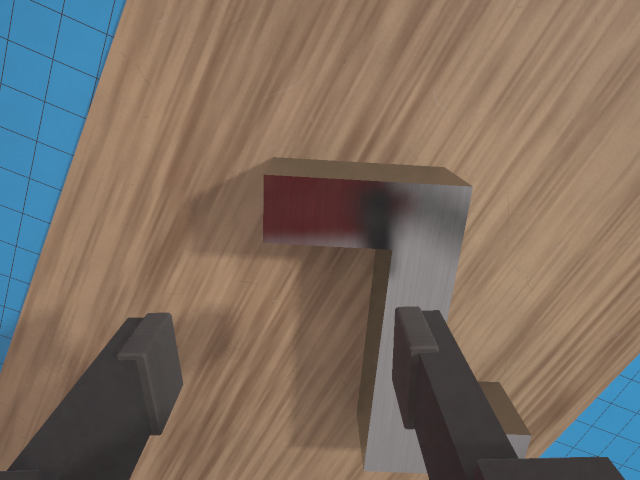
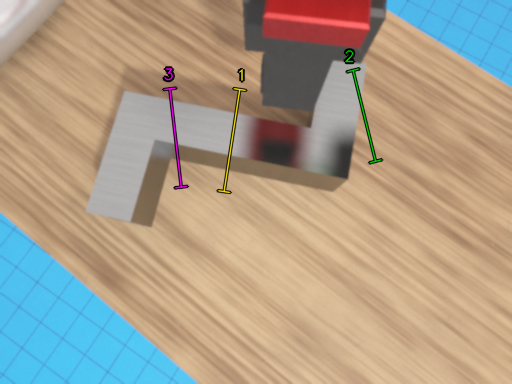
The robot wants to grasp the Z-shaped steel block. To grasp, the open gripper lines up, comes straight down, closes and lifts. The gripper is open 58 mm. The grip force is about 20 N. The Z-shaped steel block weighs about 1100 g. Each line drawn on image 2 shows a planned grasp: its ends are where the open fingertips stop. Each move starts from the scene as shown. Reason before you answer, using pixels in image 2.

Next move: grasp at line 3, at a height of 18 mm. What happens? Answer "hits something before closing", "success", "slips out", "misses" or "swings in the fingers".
Open fingertips: (169, 88) and (181, 187)
Way in: clear.
The fingers overlap it by 14 mm from their tips.
Width at the pads: 34 mm
Once gripped, the pads press on it about 20° from head-on.
Weight: about 1100 g
Center of mass: (235, 144), 35 mm horizontally from the middle of where it's gripped
That's more twist than the pads can resist.
Answer: swings in the fingers

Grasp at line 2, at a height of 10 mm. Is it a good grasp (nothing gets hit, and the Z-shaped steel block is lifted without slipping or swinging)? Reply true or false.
Open fingertips: (353, 70) and (375, 161)
Way in: clear.
The fingers overlap it by 22 mm from their tips.
They meet a corner or a slope.
That's too steep for friction to hold.
Answer: false
